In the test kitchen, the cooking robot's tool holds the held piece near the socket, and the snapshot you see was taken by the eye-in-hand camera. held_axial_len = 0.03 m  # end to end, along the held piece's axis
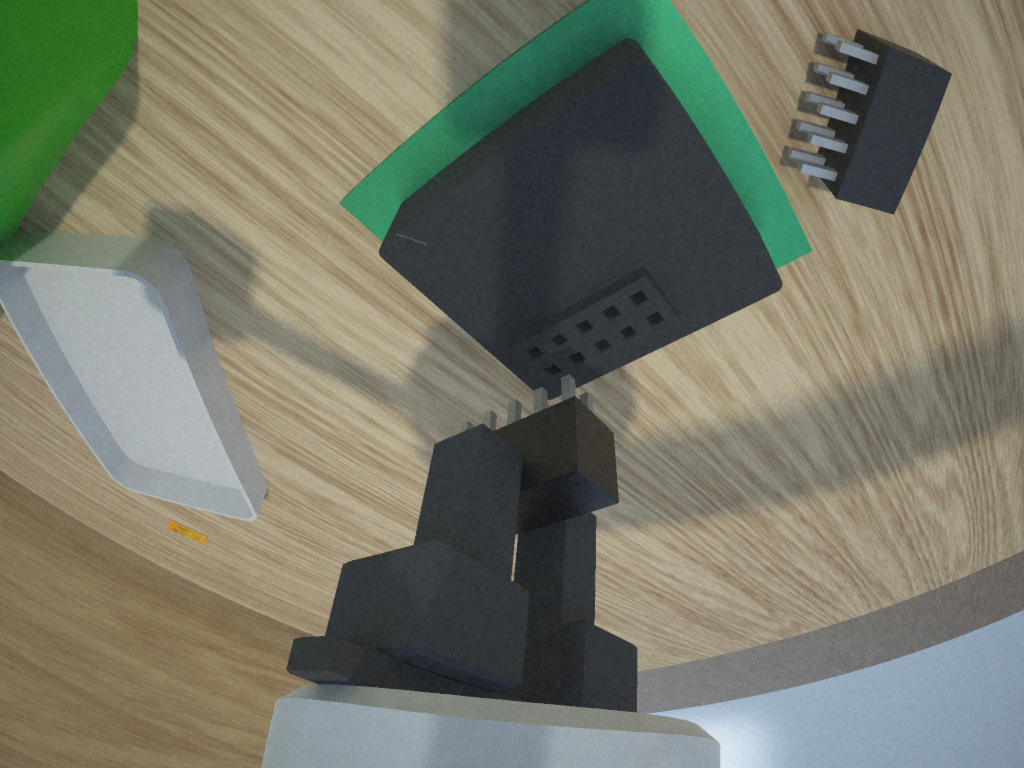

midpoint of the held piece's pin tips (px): (524,410)
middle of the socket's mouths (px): (593,337)
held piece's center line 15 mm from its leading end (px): (522,460)
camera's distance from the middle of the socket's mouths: 14.2 cm
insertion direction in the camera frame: [0.08, -0.74, 0.67]
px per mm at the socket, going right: 3.9
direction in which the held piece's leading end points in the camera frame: [0.04, -0.76, 0.65]
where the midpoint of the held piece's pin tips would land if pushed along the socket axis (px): (528,370)
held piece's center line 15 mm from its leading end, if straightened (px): (520,459)

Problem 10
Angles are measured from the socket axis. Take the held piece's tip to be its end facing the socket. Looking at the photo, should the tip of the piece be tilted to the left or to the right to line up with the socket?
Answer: To the right.

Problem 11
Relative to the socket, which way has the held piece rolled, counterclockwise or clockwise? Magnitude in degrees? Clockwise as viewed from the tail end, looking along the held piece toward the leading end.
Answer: 2° clockwise

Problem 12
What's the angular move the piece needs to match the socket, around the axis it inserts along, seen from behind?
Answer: 2 degrees counterclockwise

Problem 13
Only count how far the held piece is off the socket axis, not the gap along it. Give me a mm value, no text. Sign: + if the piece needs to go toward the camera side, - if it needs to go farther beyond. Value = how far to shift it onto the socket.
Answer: 13

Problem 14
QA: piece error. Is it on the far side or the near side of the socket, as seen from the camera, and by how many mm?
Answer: Far side, 13 mm

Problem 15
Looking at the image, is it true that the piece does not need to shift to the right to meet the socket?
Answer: No

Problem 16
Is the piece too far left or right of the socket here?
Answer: left
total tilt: 3°
